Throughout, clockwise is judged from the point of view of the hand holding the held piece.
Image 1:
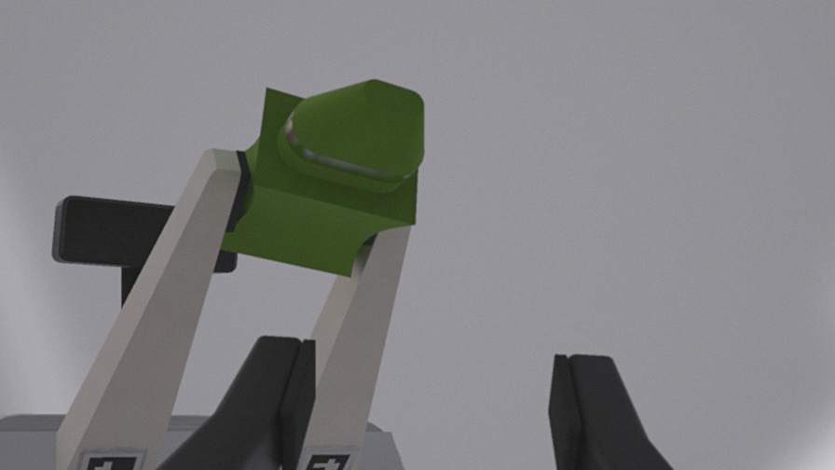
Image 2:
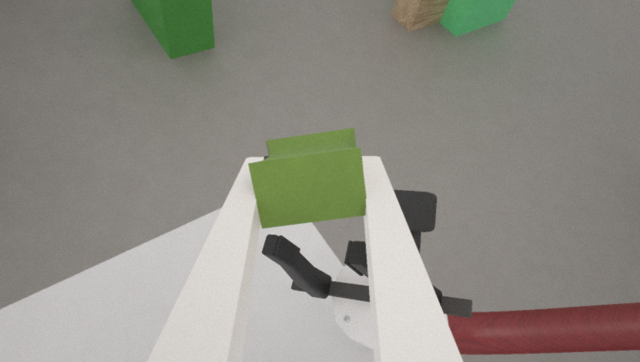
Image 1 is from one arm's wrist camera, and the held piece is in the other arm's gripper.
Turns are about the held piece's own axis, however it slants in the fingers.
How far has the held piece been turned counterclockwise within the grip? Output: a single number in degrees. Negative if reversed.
8
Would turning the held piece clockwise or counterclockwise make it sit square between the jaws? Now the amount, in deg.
8 degrees clockwise
